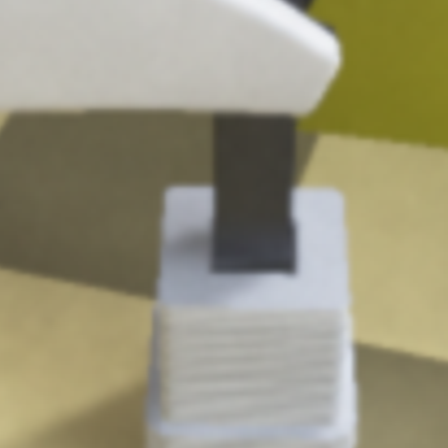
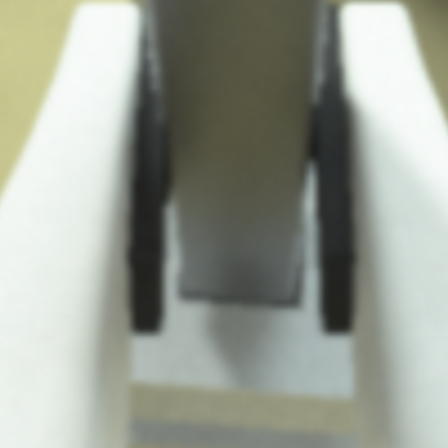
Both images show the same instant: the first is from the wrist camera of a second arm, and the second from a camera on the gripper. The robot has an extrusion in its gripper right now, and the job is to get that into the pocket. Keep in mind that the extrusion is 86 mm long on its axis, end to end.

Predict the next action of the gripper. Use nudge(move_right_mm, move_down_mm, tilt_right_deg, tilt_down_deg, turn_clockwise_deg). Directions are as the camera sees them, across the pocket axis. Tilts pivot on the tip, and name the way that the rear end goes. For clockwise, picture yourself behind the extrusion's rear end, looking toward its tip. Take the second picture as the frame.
nudge(0.2, -0.3, 0, 0, 0)
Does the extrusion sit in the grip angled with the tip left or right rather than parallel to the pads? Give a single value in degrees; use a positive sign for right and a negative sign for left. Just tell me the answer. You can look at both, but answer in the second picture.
0
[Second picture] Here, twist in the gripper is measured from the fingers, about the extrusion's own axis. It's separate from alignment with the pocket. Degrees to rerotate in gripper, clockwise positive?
-4°
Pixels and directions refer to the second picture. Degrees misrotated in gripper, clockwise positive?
+4°
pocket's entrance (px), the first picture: (254, 245)
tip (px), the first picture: (251, 234)
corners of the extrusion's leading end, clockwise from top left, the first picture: (213, 208), (289, 210), (291, 260), (212, 258)
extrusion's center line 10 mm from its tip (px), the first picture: (253, 173)
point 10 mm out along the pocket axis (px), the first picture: (255, 185)
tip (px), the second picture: (241, 233)
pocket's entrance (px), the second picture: (243, 234)
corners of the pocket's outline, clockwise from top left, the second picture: (186, 161), (308, 170), (304, 310), (175, 300)
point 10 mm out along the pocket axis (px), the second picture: (244, 206)
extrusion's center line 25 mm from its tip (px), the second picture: (241, 157)
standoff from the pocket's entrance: 1.8 mm
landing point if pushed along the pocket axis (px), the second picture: (241, 238)
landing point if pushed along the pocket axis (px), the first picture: (251, 244)
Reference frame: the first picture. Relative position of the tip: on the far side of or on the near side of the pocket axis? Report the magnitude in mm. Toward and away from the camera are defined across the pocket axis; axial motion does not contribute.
0.2 mm to the far side
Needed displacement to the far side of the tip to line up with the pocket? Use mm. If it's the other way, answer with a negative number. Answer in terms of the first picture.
-0.2
